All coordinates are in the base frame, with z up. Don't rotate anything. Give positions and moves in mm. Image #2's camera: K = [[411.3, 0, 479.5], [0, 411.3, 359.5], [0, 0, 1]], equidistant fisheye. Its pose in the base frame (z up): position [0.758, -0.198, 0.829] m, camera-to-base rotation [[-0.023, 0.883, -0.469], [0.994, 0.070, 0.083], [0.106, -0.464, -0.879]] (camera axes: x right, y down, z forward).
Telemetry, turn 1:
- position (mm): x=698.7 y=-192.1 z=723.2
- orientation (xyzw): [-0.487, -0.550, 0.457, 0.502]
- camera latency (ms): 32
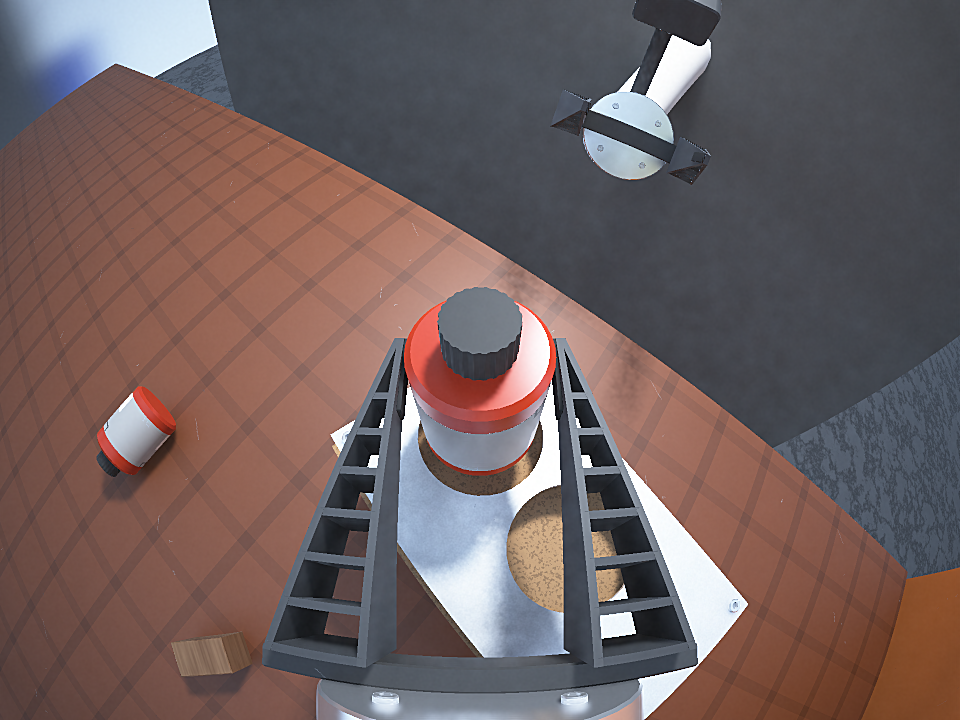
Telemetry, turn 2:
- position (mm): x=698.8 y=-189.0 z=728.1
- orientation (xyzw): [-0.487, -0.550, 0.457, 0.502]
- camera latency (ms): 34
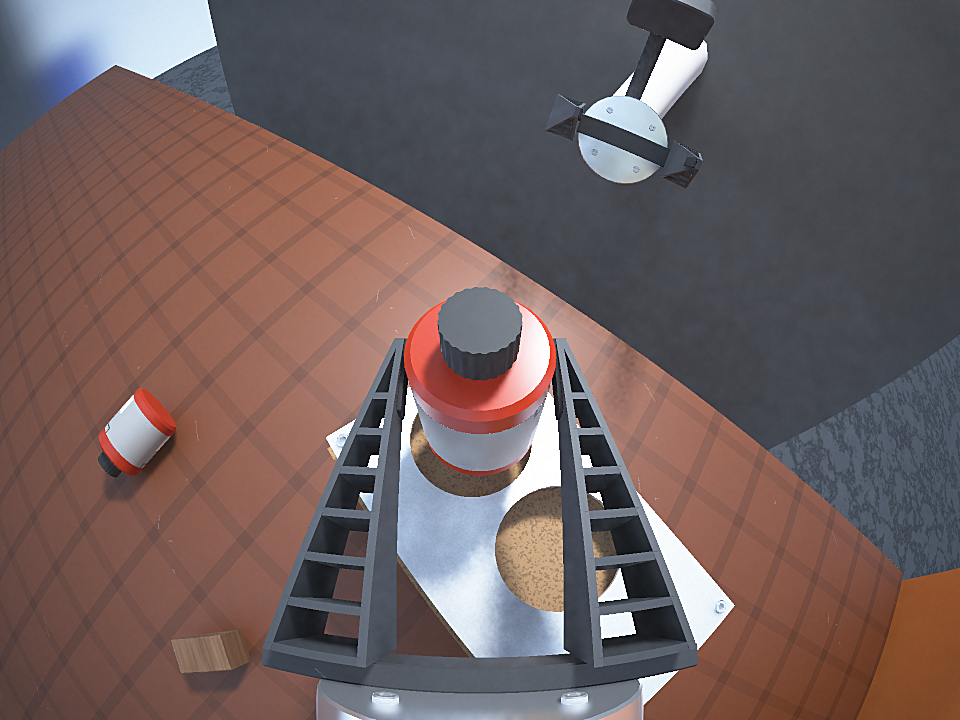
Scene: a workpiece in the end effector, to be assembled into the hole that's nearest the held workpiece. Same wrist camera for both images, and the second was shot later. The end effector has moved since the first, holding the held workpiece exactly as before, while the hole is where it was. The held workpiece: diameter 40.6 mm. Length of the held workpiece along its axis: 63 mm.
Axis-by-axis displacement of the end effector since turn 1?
x=0.1 y=3.1 z=4.9

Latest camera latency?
34 ms

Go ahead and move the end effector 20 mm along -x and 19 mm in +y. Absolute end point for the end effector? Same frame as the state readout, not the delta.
x=678.8 y=-170.0 z=728.1
